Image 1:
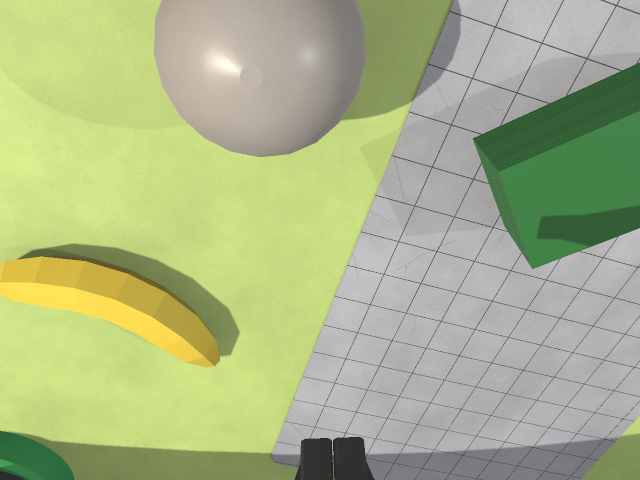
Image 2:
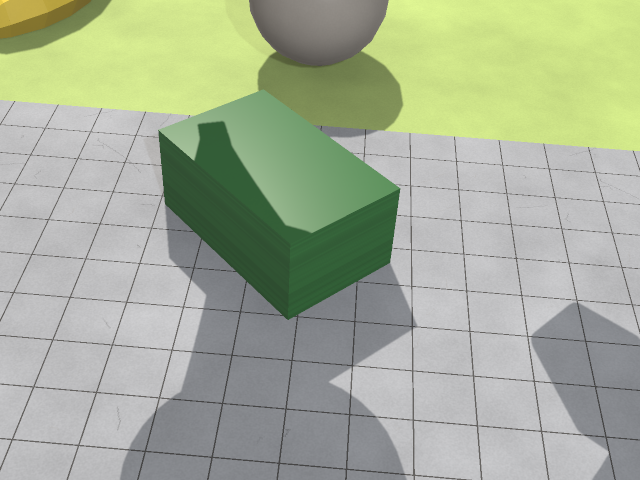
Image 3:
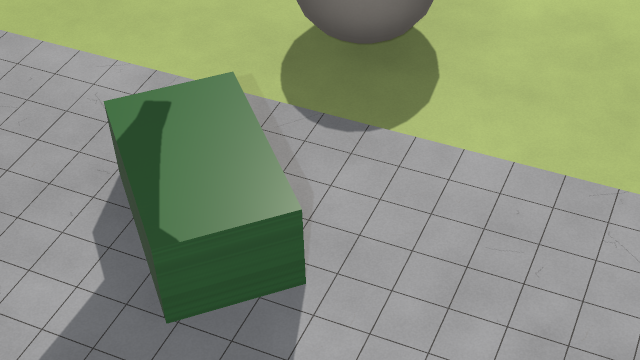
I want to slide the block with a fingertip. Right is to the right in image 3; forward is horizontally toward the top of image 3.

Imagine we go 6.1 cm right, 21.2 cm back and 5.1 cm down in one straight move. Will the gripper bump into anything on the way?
No
